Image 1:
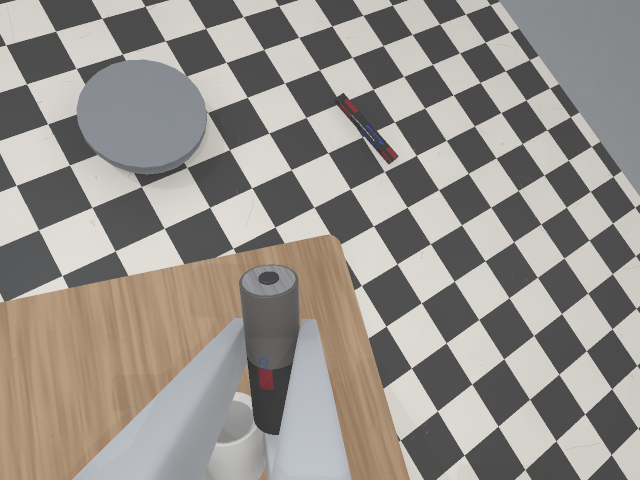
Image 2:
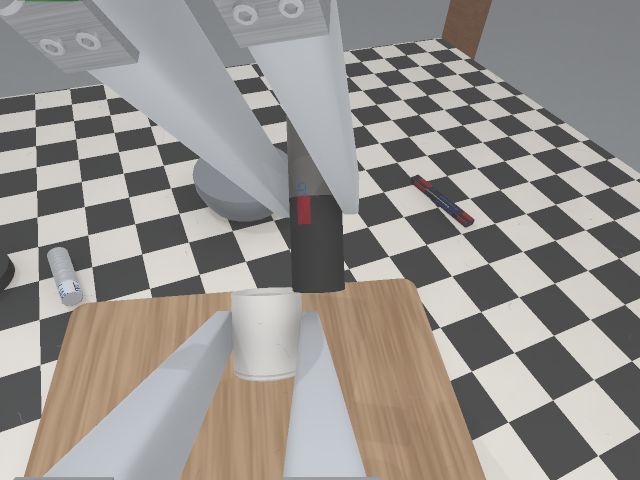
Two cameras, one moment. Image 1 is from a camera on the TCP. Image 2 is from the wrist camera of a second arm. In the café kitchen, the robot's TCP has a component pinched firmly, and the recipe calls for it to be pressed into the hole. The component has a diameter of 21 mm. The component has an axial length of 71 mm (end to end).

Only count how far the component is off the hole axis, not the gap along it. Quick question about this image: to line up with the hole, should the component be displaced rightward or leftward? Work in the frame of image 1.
It should be displaced leftward.

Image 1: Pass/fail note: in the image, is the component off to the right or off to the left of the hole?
Off to the right
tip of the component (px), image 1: (277, 414)
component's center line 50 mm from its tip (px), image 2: (314, 164)
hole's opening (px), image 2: (266, 291)
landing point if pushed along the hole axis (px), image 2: (318, 290)
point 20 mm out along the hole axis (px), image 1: (222, 383)
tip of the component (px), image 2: (318, 290)
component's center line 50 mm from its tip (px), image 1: (271, 323)
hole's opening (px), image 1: (227, 417)
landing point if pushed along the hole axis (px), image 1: (278, 414)
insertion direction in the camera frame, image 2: [0.03, 1.00, 0.01]
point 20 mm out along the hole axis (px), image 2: (264, 242)

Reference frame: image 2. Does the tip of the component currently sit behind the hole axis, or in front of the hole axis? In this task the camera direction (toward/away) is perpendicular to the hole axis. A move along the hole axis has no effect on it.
in front

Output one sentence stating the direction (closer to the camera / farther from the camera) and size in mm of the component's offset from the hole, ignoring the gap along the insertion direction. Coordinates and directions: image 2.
The component is 5 mm closer to the camera.

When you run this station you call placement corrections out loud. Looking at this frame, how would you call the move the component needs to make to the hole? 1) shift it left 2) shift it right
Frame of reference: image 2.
1
